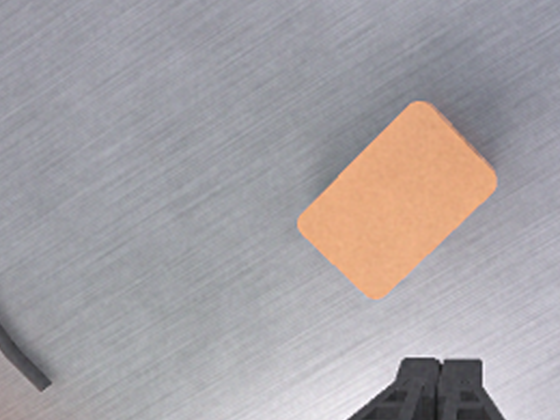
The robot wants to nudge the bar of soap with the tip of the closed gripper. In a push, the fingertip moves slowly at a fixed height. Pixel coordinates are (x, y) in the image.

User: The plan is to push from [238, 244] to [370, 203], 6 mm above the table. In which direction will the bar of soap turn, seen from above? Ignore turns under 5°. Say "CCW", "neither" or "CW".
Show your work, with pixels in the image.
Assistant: In the image, it goes mostly right.
The center of mass is at [399, 199].
The push's line passes through the center of mass.
Pushing right, through the center of mass, slides it with almost no turn.
Answer: neither
